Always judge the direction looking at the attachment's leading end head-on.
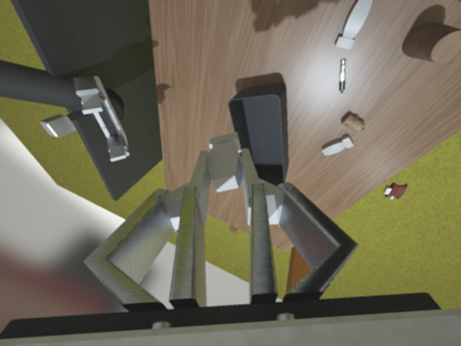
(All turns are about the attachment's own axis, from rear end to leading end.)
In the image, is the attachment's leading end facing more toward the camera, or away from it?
away
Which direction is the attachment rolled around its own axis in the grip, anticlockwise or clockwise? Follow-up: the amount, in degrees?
clockwise, 12 degrees
